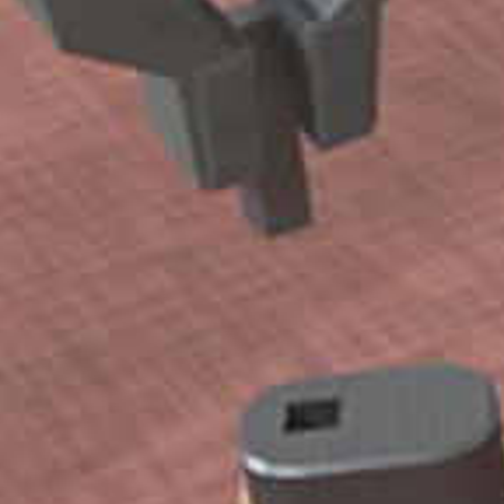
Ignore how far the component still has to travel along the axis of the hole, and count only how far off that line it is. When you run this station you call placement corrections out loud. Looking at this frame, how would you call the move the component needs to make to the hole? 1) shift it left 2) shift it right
1
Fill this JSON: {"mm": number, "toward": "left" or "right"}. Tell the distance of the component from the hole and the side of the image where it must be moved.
{"mm": 1.6, "toward": "left"}
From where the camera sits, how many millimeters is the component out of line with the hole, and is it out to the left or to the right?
1.6 mm, to the right
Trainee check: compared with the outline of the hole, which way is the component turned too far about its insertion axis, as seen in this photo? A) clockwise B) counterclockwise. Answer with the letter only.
B
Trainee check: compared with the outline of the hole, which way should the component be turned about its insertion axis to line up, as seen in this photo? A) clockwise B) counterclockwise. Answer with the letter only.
A
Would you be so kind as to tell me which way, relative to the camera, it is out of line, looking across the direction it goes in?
Toward the camera
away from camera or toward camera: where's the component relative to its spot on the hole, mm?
toward camera, 2.2 mm
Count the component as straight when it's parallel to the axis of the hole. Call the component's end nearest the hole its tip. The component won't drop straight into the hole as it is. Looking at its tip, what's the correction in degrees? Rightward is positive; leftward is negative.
+3°
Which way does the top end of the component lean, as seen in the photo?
Right
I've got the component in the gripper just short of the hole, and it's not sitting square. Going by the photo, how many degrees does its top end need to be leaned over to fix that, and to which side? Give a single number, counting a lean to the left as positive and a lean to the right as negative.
3°
